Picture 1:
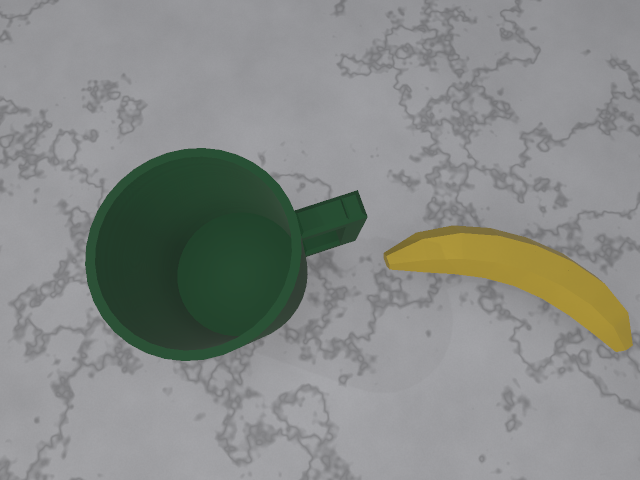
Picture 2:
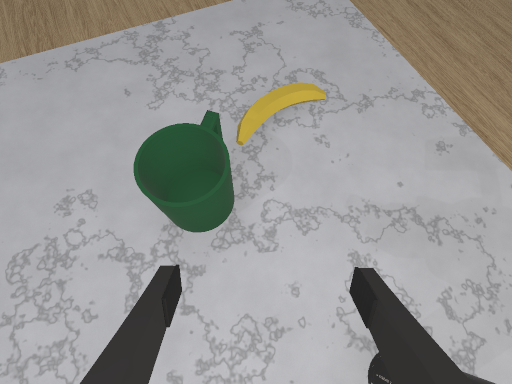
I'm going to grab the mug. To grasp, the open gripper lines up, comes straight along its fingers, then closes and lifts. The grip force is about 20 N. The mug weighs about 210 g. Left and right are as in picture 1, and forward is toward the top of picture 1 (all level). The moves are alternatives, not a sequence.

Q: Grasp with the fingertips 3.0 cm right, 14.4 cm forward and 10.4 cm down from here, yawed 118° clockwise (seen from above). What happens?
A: A finger catches its edge, and pushes it aside.

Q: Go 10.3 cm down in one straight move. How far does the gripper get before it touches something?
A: All the way

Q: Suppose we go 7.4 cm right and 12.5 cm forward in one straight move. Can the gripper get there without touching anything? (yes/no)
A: yes

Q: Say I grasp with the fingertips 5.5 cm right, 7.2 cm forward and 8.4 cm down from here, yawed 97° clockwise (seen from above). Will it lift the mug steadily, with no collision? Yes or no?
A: No

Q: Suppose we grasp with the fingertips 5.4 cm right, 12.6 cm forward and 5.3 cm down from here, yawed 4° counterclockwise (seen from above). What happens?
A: The fingers miss it, and close on air.

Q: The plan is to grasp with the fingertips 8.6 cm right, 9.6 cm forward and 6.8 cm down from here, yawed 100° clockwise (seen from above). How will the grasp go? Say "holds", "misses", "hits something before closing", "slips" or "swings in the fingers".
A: misses

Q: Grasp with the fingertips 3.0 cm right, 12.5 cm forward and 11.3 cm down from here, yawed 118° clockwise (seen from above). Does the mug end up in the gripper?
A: No

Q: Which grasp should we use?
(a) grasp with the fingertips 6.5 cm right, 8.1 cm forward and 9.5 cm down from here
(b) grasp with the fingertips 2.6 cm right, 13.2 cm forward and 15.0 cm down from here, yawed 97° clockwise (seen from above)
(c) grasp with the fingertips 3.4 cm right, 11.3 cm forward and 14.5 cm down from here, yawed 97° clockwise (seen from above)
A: (a)
